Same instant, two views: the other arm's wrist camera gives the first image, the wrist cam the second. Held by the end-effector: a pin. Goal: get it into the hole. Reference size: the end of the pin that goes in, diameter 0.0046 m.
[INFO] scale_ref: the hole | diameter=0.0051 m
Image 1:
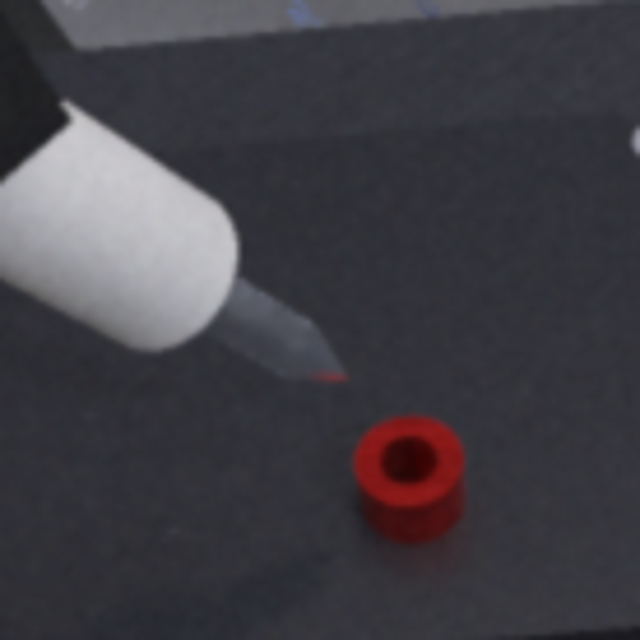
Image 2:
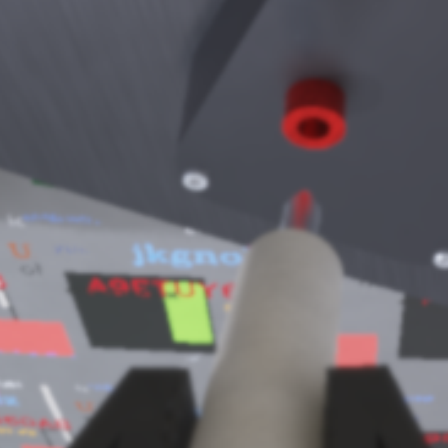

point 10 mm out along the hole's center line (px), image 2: (310, 181)
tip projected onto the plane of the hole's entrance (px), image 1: (357, 490)
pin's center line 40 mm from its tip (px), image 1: (37, 193)

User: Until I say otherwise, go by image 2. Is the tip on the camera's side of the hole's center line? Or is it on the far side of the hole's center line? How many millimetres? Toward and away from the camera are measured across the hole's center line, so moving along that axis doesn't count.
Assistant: camera's side, 5.3 mm
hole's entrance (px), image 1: (408, 460)
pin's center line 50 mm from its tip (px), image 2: (270, 394)
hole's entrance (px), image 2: (313, 128)

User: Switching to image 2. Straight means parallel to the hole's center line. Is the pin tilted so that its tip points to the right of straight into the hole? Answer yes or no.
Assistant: yes

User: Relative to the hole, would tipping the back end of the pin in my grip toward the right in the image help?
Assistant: Yes
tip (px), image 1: (341, 377)
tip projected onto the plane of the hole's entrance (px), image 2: (311, 104)

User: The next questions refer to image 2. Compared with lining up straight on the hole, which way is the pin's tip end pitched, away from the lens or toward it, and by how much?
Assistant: Away from the lens, 29.5°

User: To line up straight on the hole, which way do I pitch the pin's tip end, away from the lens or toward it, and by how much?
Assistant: Toward the lens, 29.5°
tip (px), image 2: (305, 191)
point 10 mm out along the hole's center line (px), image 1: (401, 390)

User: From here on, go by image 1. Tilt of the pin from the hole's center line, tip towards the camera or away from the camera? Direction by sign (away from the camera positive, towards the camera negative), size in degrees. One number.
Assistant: 14.2

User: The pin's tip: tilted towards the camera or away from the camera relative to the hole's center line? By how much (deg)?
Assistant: away, 14.2°
